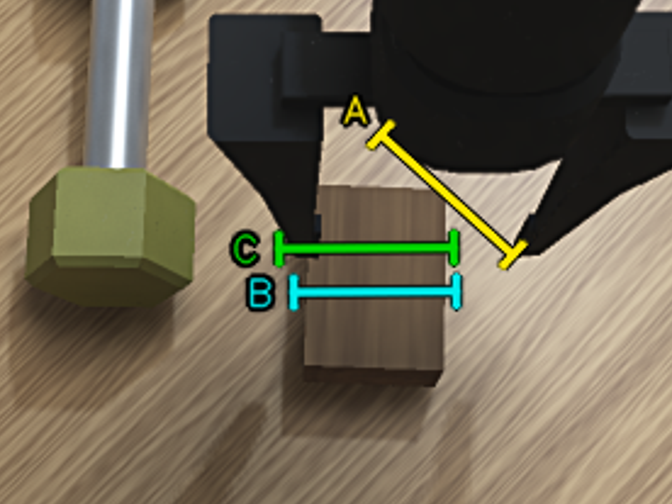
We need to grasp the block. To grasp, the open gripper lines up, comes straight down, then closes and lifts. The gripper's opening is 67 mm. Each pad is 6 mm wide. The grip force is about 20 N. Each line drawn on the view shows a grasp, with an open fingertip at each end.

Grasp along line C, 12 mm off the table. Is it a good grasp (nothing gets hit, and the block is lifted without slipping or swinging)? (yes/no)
yes
